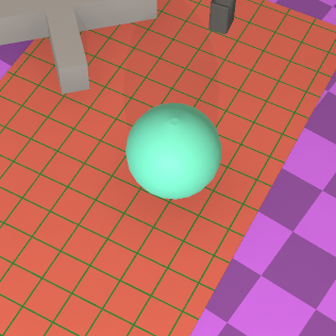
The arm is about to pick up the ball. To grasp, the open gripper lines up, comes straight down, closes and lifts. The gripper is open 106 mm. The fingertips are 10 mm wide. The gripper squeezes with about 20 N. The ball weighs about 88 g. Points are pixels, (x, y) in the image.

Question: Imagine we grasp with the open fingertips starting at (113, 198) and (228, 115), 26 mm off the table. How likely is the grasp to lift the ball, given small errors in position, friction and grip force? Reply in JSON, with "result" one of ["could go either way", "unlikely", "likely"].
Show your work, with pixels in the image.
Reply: Way in: clear.
The fingers overlap it by 39 mm from their tips.
Width at the pads: 65 mm
Once gripped, the pads press on it head-on.
Weight: about 88 g
Center of mass: (173, 150), 1 mm horizontally from the middle of where it's gripped
The pads can hold that.
Answer: {"result": "likely"}
